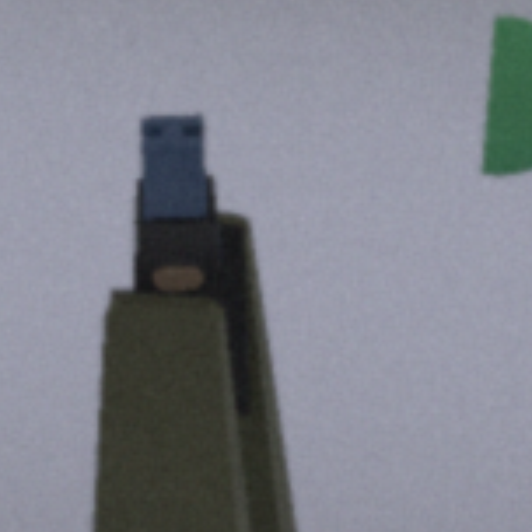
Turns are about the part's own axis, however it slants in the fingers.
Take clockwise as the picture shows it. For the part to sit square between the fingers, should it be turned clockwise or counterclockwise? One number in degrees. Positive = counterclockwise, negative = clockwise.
-11
